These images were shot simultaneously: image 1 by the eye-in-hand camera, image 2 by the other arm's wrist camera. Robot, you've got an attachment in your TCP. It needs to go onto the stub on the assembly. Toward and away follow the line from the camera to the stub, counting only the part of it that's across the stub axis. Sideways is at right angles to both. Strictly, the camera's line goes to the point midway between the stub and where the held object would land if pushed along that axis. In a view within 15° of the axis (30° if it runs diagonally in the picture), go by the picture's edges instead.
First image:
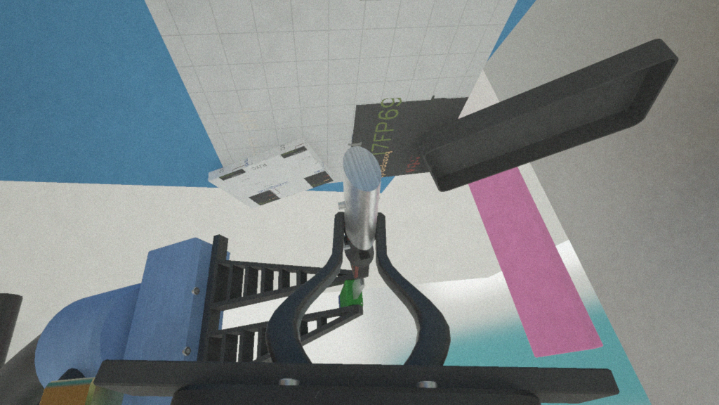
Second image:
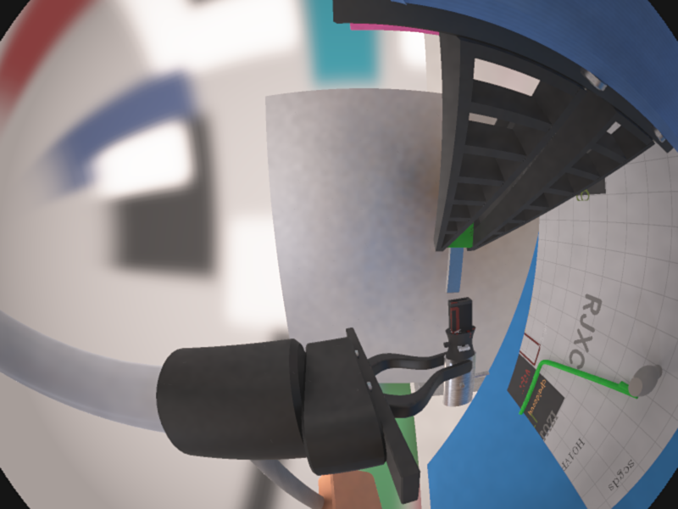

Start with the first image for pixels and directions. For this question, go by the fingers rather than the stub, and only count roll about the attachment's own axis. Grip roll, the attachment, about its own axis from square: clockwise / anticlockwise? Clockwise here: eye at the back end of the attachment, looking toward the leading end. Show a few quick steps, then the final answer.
Across its leading end, its midline runs from [351, 268] to [365, 265]
Square in the fingers, that would run from [351, 266] to [365, 267]
So it's rolled about 16° anticlockwise
=> Anticlockwise
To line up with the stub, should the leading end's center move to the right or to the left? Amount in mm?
3.9 mm right
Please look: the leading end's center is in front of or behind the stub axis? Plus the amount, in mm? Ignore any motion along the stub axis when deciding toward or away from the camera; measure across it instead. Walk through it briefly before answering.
The first image: leading end at [358, 266], stub at [362, 277]
The second image: leading end at [459, 299], stub at [452, 292]
Let g be the gap along the axis, d the offset away from the first image's camera, and s the offset to the right in the first image
s ≈ -3.9 mm
In the first image it looks 3.4 mm out along the axis: 0.35 g + 0.94 d + 0.03 s = 3.4
In the second image it looks 3.4 mm out along the axis: 0.94 g - 0.28 d - 0.18 s = 3.4
Solving: g = 3.6 mm, d = 2.4 mm
=> 2.4 mm behind
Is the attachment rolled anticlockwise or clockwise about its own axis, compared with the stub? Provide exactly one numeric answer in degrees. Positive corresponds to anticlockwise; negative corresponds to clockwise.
9
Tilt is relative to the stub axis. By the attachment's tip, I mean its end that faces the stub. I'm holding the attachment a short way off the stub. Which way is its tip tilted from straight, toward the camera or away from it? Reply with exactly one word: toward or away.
toward
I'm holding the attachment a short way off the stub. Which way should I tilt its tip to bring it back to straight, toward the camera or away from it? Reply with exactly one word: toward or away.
away
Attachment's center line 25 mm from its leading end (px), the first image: [359, 238]
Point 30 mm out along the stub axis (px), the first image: [375, 253]
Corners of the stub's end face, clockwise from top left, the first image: [360, 271], [362, 271], [363, 284], [361, 284]
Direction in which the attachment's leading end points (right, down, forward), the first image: [-0.02, 0.60, 0.80]
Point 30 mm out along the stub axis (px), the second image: [444, 342]
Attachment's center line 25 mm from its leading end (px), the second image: [460, 342]
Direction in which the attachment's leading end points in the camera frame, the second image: [-0.15, -0.99, -0.07]
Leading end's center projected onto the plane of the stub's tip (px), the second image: [460, 293]
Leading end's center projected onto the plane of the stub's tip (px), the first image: [357, 269]
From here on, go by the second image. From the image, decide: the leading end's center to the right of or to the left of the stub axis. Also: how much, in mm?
4.6 mm right
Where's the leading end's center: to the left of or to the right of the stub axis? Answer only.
Right
